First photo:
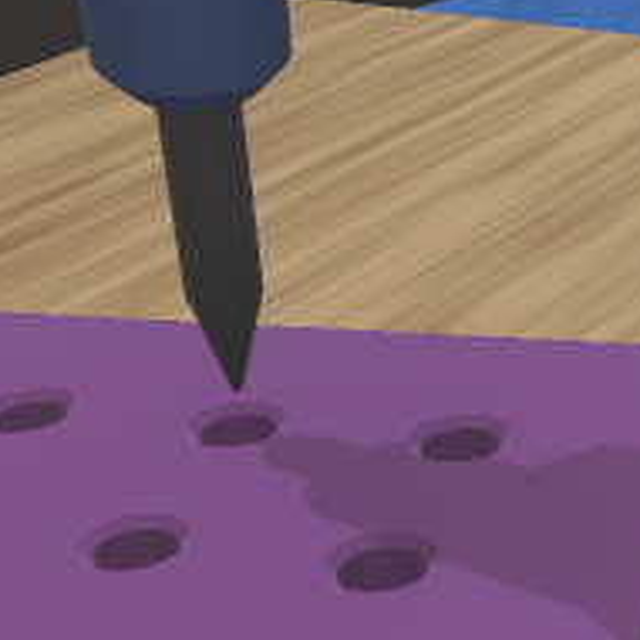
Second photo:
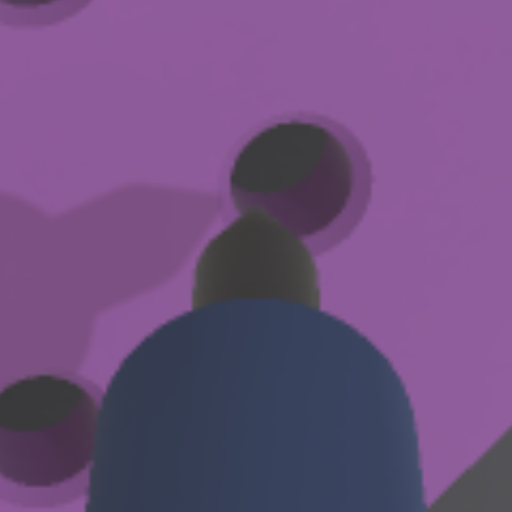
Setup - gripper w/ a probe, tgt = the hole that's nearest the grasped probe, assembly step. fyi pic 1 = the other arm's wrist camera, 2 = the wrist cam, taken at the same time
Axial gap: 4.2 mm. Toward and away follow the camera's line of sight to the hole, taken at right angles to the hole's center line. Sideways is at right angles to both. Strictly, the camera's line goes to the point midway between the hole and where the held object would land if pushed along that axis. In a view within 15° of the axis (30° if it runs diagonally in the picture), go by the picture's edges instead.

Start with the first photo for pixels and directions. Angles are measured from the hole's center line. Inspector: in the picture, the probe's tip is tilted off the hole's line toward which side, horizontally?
Left
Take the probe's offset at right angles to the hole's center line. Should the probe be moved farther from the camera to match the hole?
Yes
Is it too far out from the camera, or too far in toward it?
Too far in toward the camera, 2.7 mm.
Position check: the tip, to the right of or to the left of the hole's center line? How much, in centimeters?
0.06 cm right
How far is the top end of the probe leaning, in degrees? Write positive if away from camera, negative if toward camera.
-10°
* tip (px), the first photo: [237, 388]
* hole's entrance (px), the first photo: [236, 423]
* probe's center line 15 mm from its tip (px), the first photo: [213, 213]
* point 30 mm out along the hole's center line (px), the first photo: [161, 38]
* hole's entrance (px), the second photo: [294, 187]
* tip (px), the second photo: [255, 214]
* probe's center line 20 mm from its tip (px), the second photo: [255, 378]
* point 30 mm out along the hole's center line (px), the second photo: [428, 437]
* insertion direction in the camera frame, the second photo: [-0.18, -0.39, 0.91]
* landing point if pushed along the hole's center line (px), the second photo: [241, 185]
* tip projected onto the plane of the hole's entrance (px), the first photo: [246, 436]
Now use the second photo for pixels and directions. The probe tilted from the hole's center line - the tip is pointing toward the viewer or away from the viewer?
away
